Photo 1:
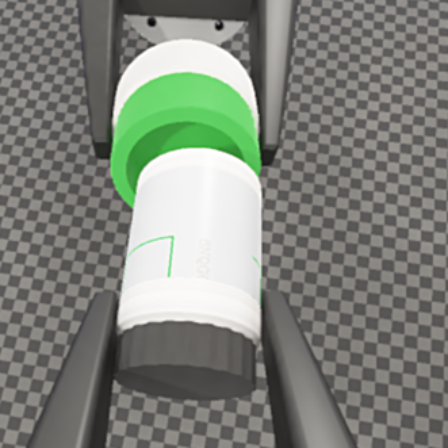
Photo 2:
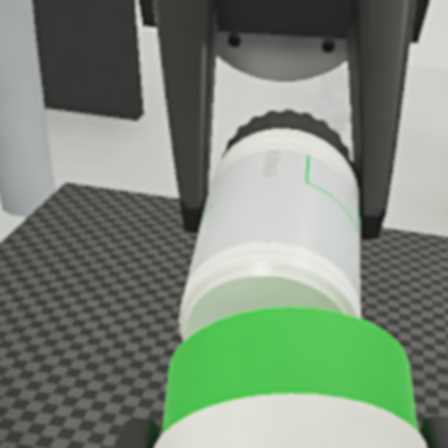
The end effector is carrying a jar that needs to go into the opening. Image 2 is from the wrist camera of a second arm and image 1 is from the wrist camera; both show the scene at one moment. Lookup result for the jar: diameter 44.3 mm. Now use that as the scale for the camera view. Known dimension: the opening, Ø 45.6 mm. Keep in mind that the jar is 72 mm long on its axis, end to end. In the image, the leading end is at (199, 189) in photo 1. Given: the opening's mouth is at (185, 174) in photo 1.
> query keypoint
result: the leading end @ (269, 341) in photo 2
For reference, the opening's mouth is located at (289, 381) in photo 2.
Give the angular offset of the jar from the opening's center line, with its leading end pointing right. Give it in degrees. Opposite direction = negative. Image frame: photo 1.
5

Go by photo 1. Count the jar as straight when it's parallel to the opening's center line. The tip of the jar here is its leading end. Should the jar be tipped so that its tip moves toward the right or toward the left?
Its tip should move toward the left.
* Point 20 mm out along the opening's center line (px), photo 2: (288, 315)

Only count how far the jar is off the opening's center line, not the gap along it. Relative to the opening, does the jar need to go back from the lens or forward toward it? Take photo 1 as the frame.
Back from the lens, 2 mm.
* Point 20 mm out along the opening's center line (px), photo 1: (185, 212)
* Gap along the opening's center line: 10 mm
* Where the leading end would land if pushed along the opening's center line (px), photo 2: (269, 377)
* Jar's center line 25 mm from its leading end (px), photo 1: (194, 247)

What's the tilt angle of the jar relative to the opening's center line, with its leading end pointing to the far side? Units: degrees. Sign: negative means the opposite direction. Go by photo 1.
-9

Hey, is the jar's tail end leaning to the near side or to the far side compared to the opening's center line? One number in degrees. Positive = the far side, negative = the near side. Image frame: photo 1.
9
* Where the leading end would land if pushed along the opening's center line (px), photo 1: (198, 170)
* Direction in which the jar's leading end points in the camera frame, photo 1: [0.08, -0.90, 0.42]

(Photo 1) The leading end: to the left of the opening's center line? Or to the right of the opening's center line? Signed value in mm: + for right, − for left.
5

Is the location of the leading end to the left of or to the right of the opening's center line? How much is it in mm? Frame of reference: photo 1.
5 mm right
